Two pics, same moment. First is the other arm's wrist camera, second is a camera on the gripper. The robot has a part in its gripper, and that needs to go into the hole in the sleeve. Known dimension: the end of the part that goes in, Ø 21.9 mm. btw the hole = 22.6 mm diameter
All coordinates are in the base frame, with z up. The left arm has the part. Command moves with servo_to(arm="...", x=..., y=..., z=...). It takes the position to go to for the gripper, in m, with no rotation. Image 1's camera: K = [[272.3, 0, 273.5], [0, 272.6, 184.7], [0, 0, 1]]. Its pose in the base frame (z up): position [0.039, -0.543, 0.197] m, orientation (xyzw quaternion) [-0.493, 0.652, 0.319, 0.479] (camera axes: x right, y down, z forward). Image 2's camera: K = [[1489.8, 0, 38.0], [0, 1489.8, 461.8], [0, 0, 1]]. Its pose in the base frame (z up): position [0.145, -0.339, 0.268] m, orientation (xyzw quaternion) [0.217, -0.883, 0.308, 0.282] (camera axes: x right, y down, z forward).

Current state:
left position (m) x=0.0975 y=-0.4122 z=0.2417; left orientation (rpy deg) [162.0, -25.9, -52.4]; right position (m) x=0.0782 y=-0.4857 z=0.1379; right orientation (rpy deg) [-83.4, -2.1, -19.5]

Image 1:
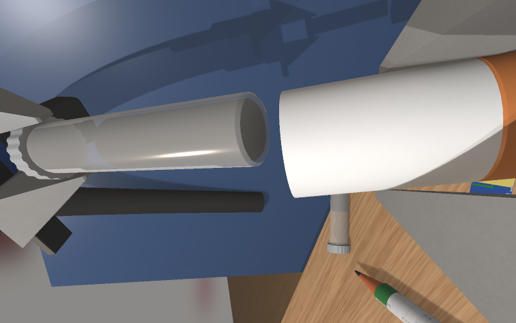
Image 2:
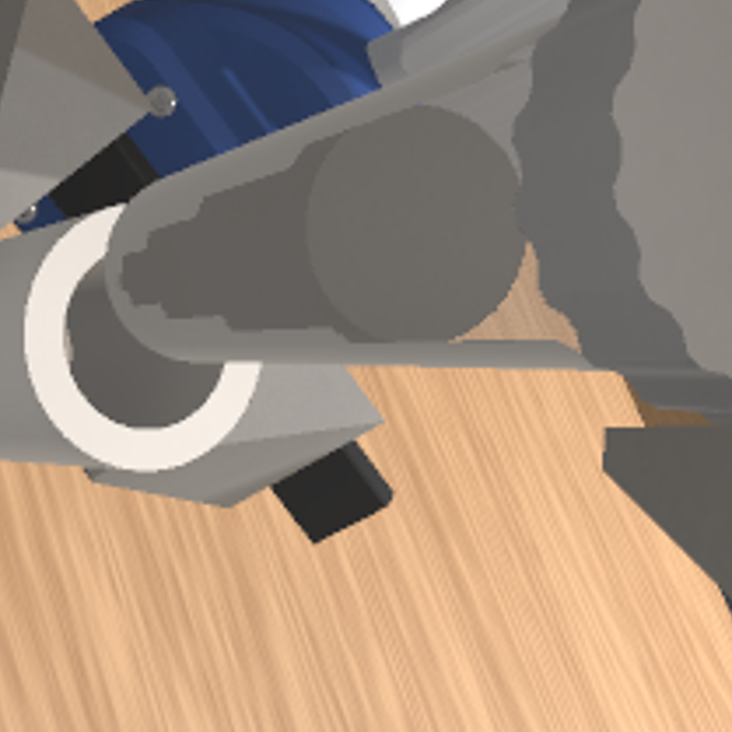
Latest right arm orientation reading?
[-83.4, -2.1, -19.5]
